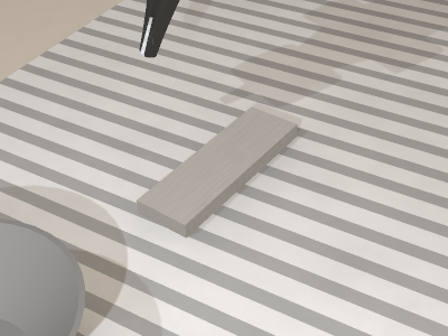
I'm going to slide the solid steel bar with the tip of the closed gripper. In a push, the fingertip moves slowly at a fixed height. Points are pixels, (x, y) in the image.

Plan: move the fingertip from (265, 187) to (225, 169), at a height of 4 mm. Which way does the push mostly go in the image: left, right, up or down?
left

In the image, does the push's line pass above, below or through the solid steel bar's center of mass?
Through it

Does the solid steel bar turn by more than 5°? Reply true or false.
false
